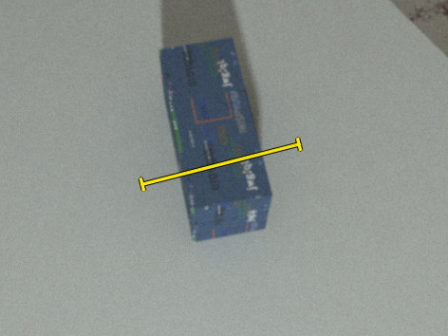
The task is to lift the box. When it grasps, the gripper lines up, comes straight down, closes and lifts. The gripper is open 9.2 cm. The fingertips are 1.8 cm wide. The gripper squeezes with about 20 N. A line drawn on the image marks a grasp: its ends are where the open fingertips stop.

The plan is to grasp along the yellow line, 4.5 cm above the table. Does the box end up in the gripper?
Yes.
